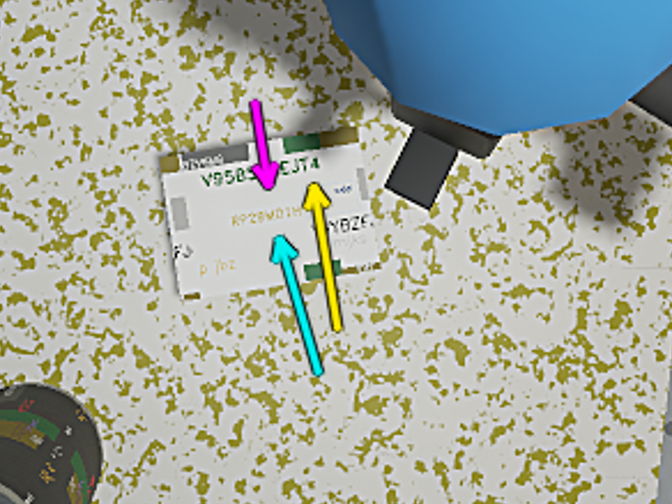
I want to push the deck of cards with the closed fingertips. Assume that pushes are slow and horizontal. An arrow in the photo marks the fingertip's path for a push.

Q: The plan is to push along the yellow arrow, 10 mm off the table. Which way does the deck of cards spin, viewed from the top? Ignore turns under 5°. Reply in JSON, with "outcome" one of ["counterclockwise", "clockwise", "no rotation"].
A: {"outcome": "counterclockwise"}
